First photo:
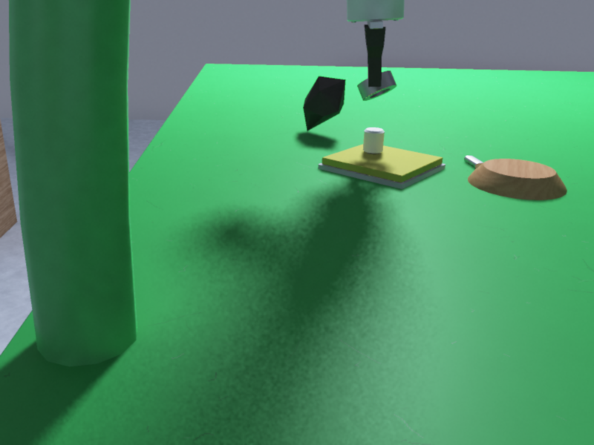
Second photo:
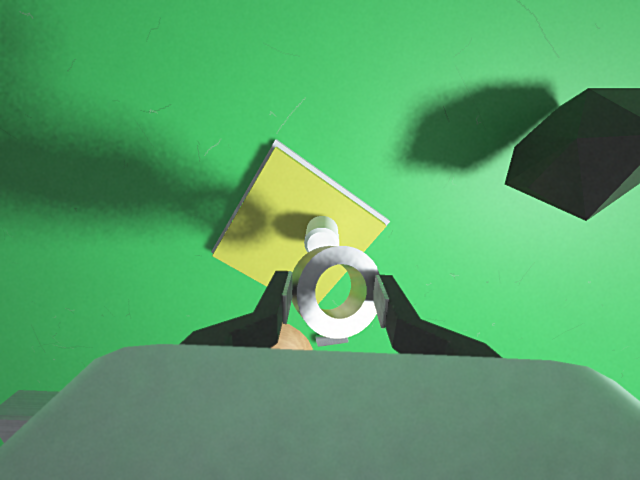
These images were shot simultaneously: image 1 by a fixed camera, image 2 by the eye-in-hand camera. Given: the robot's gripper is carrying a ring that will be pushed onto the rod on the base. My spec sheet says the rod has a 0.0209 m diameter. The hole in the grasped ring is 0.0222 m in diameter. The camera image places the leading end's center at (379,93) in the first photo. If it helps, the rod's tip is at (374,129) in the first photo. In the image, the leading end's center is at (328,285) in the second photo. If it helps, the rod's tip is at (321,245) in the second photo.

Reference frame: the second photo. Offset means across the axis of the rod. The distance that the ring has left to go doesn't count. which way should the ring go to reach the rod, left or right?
left
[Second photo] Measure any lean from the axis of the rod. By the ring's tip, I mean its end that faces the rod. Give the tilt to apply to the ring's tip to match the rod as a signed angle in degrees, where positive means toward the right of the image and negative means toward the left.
+18°
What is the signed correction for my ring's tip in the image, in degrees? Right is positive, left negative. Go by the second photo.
18°
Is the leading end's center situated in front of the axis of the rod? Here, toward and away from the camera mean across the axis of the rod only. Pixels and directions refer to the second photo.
No
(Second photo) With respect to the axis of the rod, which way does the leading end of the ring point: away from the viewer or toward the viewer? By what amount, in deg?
Away, 26°
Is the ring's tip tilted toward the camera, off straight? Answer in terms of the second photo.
No.
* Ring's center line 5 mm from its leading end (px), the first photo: (378,88)
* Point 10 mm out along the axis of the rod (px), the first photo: (375,119)
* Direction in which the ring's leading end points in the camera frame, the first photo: [0.38, 0.93, 0.01]
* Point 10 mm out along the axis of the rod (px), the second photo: (321,253)
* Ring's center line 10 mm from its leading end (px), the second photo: (336,289)
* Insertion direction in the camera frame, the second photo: [0.03, -0.42, 0.91]
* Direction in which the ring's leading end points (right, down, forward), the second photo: [-0.29, 0.02, 0.96]
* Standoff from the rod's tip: 36.2 mm
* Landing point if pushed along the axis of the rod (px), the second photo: (328,249)
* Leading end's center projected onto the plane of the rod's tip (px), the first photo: (377,128)
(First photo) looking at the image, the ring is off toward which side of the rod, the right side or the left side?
the right side
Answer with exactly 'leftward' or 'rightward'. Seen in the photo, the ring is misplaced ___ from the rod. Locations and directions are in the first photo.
rightward
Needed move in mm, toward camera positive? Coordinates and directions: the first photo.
4.5 mm
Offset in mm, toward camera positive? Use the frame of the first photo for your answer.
-4.5 mm
